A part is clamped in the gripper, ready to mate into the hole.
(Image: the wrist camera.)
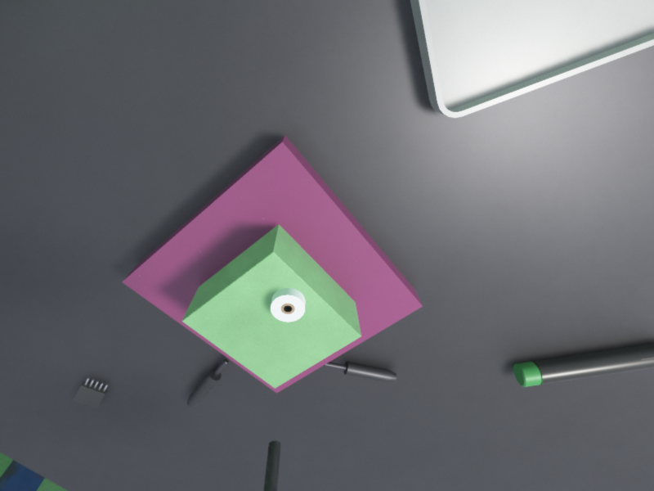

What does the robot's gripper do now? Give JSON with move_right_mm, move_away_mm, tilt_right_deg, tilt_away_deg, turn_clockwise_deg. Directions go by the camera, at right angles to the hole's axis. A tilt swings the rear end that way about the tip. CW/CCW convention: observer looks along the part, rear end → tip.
{"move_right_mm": 0.0, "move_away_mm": -0.1, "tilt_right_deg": 0, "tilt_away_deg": 0, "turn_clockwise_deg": 0}
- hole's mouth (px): (287, 308)
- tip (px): (275, 442)
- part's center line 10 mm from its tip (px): (271, 476)
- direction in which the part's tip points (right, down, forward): [-0.04, -0.49, 0.87]
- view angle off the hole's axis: 40 degrees

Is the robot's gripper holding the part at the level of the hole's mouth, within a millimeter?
no
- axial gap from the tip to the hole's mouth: 66.6 mm
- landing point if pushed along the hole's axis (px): (287, 309)
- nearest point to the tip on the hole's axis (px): (275, 442)
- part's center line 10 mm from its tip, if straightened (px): (271, 476)
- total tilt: 0 degrees
